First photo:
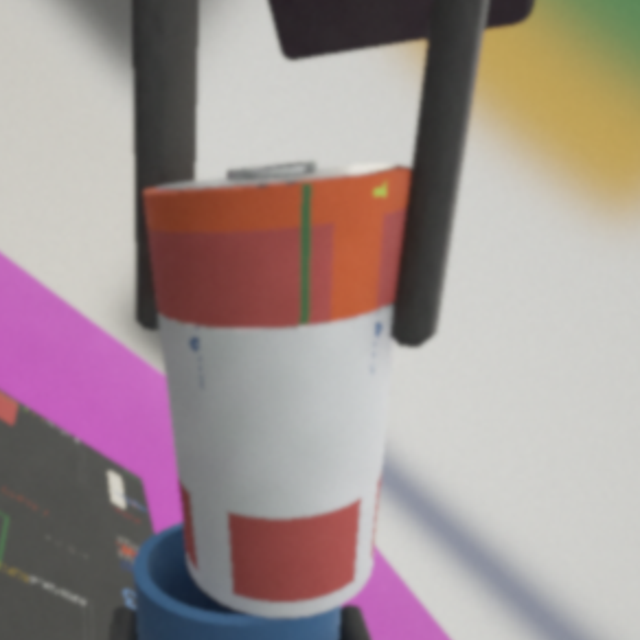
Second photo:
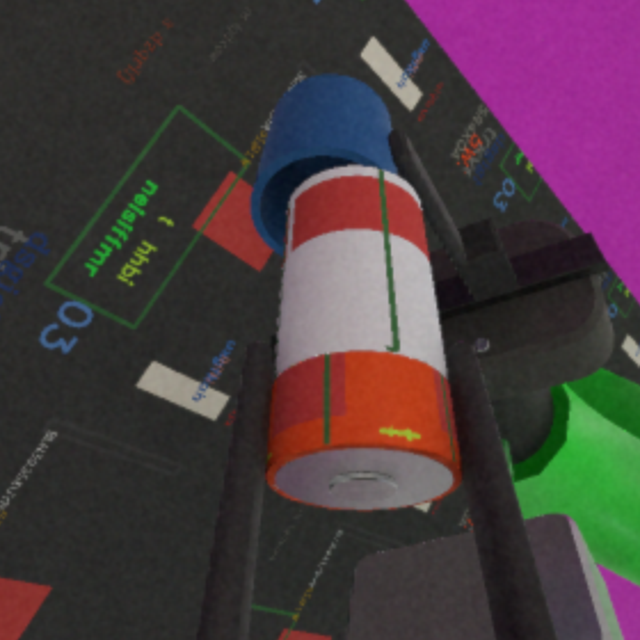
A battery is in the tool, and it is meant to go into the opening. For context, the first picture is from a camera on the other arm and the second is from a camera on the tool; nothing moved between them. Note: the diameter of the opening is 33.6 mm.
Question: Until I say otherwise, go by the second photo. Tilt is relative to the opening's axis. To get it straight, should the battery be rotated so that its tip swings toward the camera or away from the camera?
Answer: Away from the camera
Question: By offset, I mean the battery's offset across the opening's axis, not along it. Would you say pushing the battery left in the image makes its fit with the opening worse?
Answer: No
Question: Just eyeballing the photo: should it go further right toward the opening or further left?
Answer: It should go further left.
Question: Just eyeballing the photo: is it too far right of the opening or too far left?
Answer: It's too far right.
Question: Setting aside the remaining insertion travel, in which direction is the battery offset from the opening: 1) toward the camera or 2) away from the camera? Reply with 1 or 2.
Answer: 1
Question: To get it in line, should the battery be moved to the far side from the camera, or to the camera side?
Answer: To the far side from the camera, 2.0 mm.
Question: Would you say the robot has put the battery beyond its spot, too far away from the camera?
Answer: No
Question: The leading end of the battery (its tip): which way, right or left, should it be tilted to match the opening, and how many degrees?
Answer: Right, 2°
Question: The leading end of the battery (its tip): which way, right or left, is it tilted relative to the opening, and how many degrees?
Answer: Left, 2°
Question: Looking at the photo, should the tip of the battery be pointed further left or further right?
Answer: It should be pointed further right.
